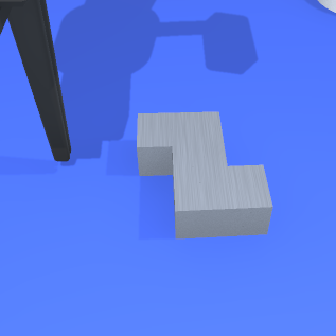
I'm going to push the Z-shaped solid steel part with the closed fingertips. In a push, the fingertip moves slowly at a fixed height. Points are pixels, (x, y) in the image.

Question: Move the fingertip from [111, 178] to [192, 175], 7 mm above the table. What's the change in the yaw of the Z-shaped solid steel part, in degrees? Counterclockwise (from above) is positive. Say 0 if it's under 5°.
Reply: 0
